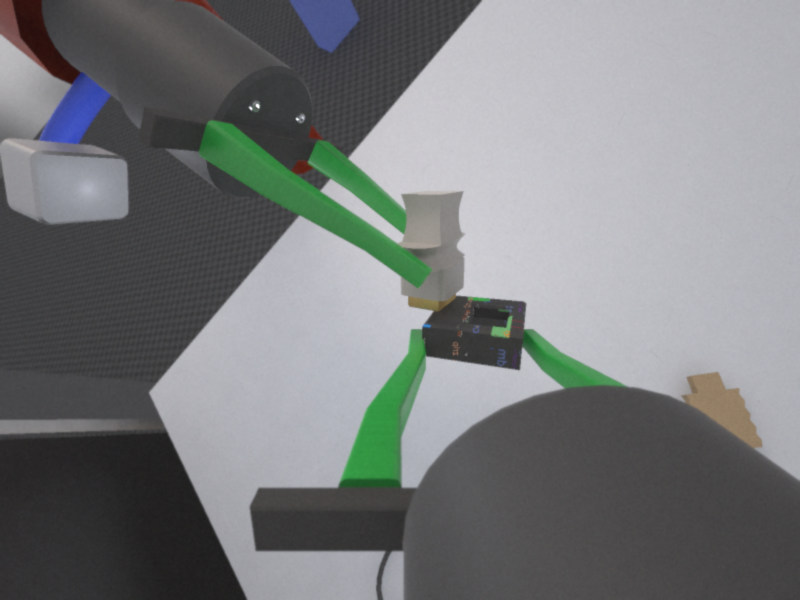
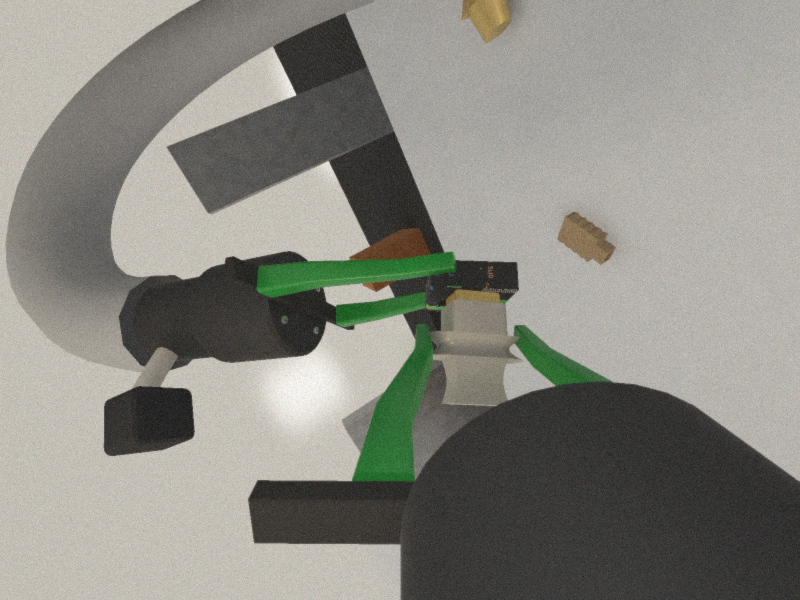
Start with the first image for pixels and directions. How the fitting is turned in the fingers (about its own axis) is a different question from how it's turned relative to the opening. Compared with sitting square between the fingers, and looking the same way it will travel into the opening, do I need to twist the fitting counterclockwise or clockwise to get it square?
counterclockwise
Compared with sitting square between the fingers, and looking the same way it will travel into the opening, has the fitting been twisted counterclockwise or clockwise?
clockwise
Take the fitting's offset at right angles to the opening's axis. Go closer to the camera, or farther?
Closer.
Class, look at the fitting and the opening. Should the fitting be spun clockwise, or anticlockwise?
anticlockwise
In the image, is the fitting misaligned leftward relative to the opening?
Yes
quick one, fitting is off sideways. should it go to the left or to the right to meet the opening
to the right
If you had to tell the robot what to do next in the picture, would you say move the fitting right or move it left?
I'd say move it right.
